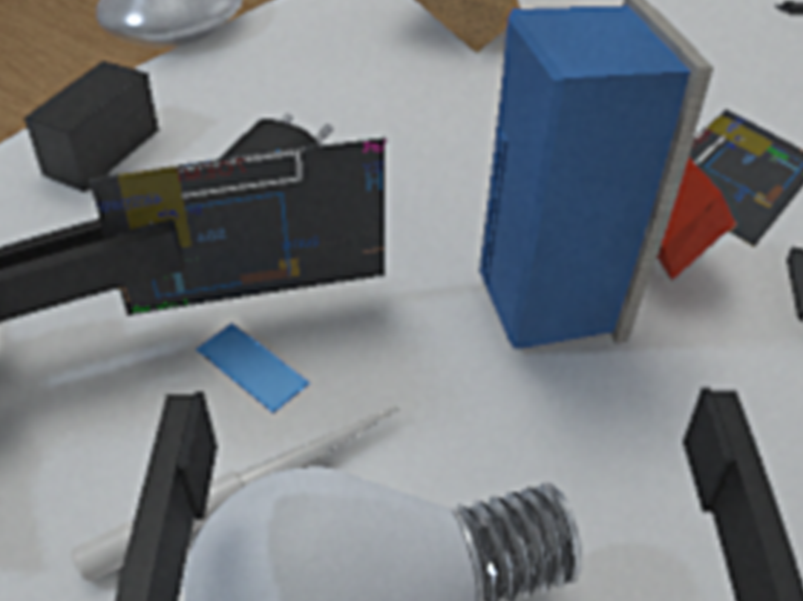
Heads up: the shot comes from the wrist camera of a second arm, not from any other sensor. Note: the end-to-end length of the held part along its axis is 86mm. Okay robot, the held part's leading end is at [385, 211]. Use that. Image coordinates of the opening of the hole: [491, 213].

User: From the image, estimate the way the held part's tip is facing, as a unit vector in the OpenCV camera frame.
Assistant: [0.97, -0.16, 0.17]
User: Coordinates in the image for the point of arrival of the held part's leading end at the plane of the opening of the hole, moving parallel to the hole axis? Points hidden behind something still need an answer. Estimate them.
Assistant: [481, 198]
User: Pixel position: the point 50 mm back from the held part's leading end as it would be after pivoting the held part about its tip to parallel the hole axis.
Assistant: [224, 235]
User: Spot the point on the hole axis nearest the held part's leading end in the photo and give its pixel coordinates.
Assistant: [392, 227]
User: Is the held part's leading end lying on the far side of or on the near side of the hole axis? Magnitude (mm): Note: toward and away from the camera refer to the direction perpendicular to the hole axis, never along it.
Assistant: Unclear from this view: somewhere between 2.0 mm to the far side and 15.0 mm to the far side. A closer look or another angle would help.
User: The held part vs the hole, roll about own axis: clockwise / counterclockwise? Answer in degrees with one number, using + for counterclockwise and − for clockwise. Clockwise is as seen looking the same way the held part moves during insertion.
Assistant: 3
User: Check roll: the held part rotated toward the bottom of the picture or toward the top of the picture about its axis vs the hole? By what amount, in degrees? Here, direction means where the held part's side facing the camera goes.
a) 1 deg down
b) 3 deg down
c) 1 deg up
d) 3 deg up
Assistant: d
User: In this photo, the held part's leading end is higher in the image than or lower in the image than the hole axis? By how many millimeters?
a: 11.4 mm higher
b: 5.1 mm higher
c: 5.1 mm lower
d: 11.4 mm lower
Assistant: b
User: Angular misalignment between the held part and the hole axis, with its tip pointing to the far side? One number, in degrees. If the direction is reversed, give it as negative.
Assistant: 0
